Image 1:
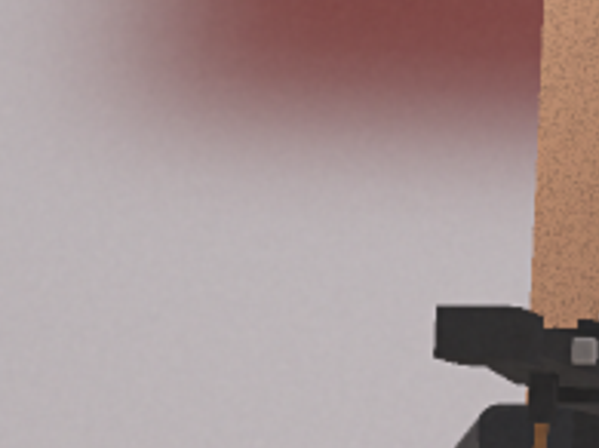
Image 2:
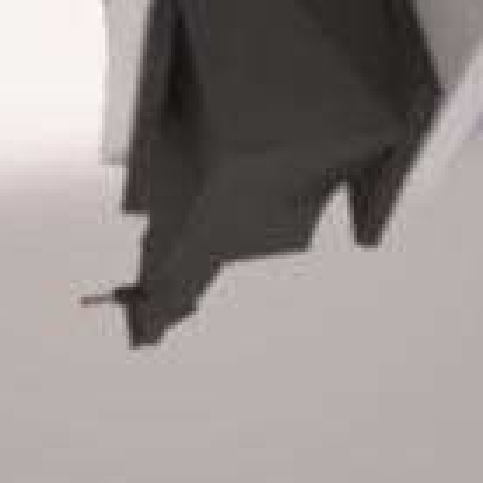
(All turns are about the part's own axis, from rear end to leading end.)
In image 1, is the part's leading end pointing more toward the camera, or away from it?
toward

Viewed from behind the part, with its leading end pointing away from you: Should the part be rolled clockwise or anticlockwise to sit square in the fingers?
clockwise
